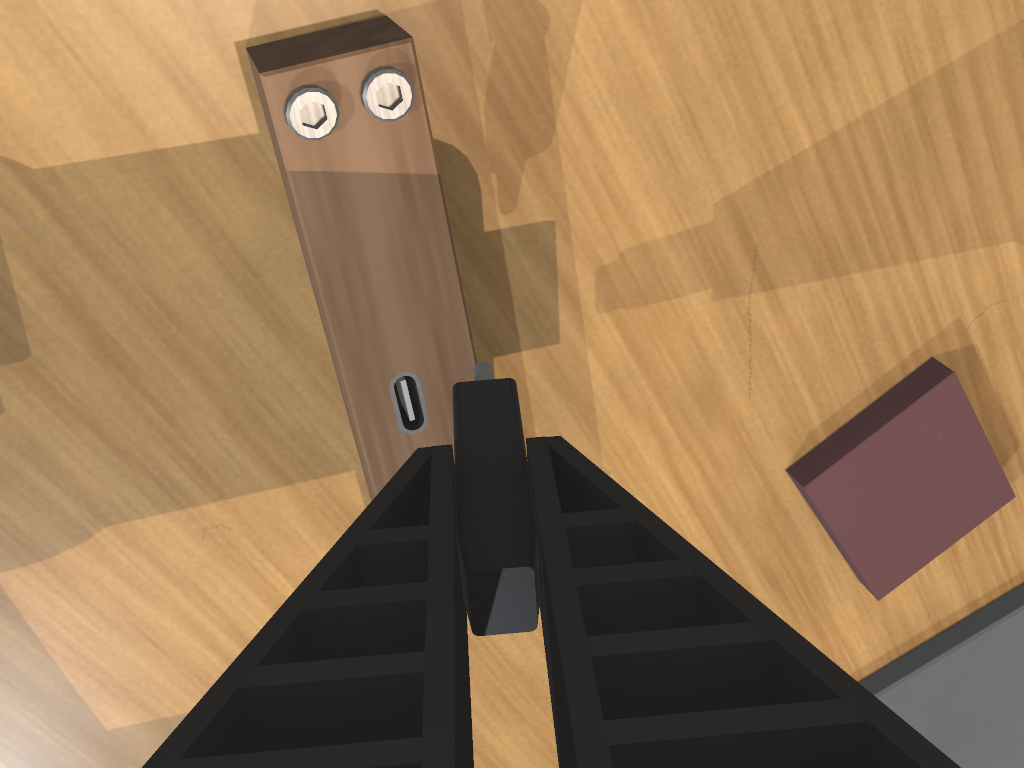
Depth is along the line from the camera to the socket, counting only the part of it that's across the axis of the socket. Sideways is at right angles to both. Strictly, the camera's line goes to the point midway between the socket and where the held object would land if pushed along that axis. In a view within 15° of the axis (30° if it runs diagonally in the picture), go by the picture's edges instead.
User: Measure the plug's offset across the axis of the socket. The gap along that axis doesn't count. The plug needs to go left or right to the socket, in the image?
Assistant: Left
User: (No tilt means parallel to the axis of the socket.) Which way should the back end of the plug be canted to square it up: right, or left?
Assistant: It should be canted right.
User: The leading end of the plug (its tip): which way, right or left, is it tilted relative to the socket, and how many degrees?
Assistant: Right, 13°
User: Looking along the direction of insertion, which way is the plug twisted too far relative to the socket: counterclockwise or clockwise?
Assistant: clockwise
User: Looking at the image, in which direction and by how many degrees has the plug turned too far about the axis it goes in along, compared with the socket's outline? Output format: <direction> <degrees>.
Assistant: clockwise 6
